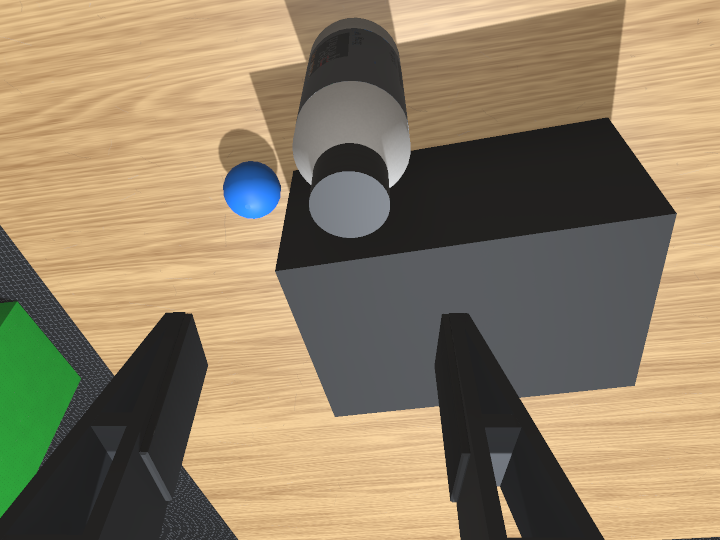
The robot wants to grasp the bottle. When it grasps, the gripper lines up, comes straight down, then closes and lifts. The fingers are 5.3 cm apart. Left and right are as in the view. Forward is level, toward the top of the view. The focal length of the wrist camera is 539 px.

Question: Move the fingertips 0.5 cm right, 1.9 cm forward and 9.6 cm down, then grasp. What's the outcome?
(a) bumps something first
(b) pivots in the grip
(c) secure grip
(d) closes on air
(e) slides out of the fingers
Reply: d

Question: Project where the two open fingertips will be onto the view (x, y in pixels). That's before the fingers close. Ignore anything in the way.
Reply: (270, 79) and (430, 79)

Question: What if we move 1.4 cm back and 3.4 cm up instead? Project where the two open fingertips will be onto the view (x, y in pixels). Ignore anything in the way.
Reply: (177, 519) and (447, 520)

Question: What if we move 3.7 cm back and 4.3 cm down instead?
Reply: (252, 312) and (413, 312)

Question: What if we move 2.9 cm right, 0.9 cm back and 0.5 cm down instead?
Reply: (331, 347) and (550, 347)

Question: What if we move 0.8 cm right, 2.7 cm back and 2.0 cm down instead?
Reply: (264, 348) and (450, 349)
